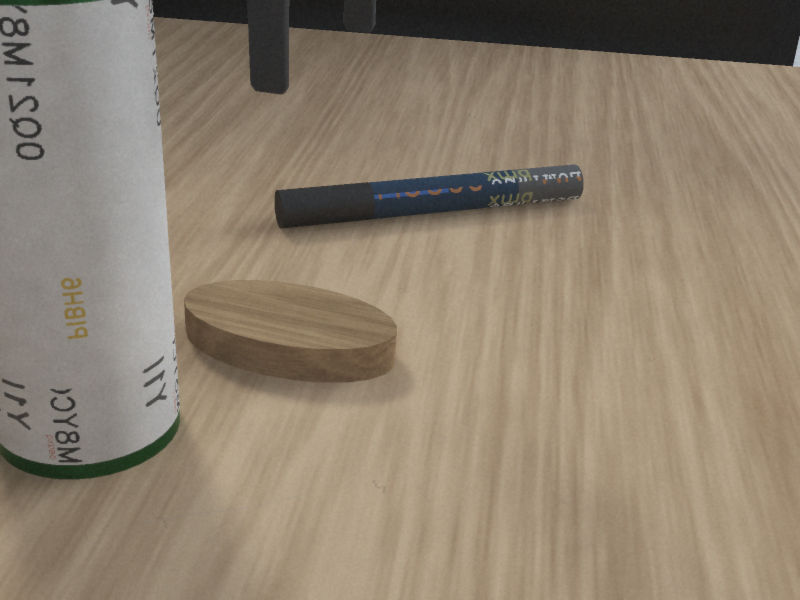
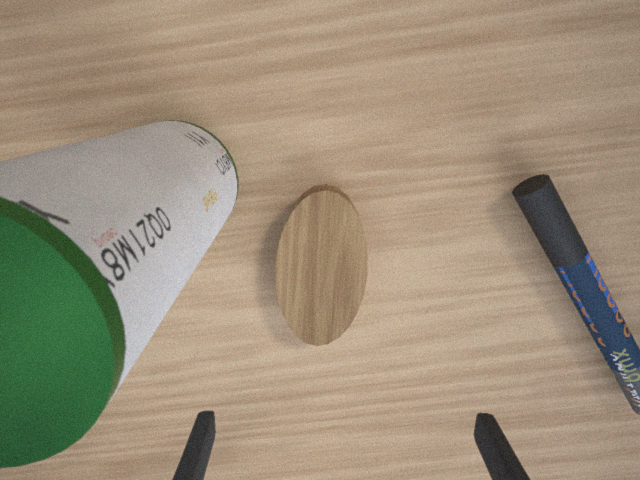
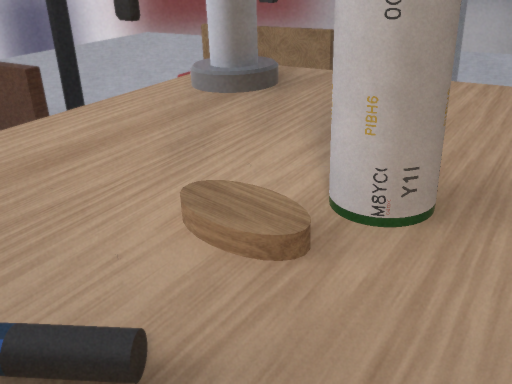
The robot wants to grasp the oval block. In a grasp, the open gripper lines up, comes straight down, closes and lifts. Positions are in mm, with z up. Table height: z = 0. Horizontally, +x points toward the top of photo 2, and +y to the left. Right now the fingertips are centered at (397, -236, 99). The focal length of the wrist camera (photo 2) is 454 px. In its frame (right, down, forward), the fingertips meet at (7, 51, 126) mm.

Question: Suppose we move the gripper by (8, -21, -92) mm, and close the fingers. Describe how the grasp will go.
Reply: A finger hits the oval block on the way in.

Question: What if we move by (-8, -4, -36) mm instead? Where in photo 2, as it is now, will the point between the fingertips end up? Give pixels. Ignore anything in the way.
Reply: (350, 371)

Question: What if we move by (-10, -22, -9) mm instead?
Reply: (415, 428)

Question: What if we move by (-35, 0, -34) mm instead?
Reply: (338, 434)

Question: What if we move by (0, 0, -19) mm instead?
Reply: (341, 380)

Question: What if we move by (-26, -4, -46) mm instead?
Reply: (347, 392)

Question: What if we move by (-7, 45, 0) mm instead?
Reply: (183, 443)
